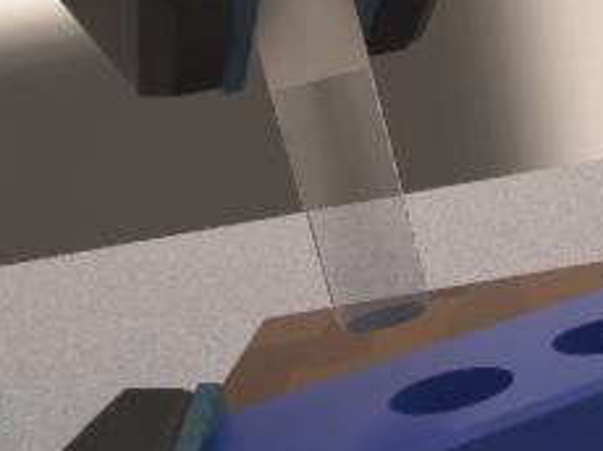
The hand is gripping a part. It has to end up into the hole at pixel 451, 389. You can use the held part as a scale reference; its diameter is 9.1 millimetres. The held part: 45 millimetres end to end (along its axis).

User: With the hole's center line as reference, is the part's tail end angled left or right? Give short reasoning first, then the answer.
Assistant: Tip at (385, 317)
20 mm back along its center line: (328, 109)
If it were straight, that would be at (334, 107)
The difference has a component of 5.9 px left
At about 11.17 px/mm, that's 5.9 / 11.17 = 0.5 mm
Its tail end leans asin(0.5 / 20) = 1° that way, so its tip points right
Answer: Left
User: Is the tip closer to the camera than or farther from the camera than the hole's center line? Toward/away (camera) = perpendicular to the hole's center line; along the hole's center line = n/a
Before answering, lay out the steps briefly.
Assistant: Tip at (385, 317), hole at (451, 389)
Gap along the axis ≈ 6.2 mm
Pushed straight in, it lands at (400, 379)
Its miss has a component of 22.5 px farther from the camera
Scale that way ≈ 3.13 px/mm
Offset = 22.5 / 3.13 = 7.2 mm
Answer: Farther
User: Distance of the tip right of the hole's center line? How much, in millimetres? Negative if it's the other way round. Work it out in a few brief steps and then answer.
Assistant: Tip at (385, 317), hole at (451, 389)
Gap along the axis ≈ 6.2 mm
Pushed straight in, it lands at (400, 379)
Its miss has a component of 46.9 px left
Scale that way ≈ 10.81 px/mm
Offset = 46.9 / 10.81 = 4.3 mm
Answer: -4.3
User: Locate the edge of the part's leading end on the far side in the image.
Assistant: (384, 307)
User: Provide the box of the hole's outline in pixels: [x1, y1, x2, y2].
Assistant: [388, 367, 514, 415]
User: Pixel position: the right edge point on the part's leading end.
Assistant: (427, 306)
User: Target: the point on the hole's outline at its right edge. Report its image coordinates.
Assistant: (513, 374)
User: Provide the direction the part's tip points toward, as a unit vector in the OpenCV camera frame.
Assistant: [0.23, 0.94, 0.24]
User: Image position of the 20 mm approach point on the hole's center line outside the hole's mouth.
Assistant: (400, 171)
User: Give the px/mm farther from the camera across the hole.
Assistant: 3.4
